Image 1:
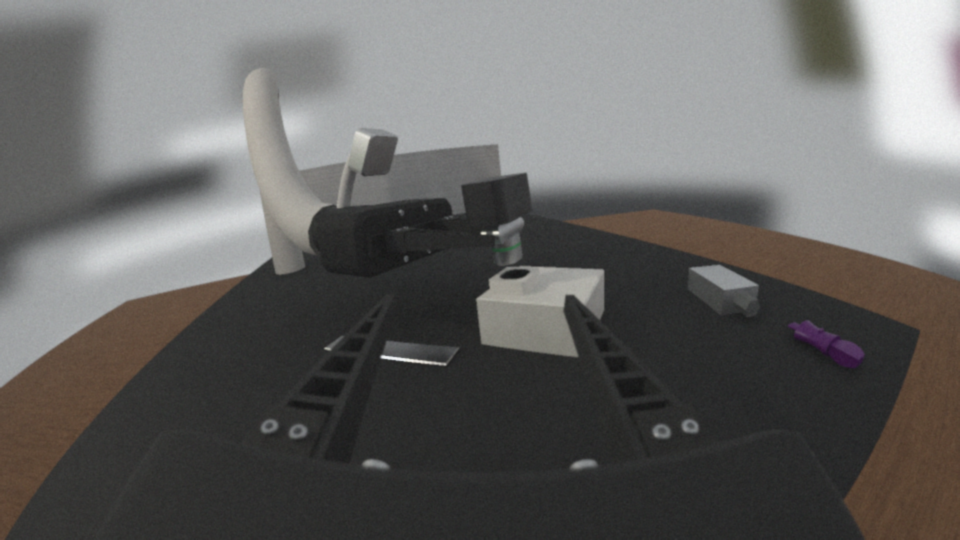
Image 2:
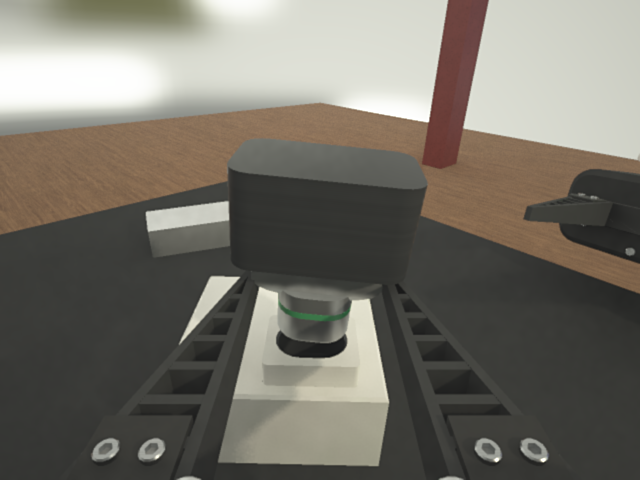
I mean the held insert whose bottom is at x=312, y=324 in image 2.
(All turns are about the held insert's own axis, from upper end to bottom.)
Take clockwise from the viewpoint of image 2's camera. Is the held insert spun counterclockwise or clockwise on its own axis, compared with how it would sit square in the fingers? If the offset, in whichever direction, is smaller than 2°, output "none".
clockwise
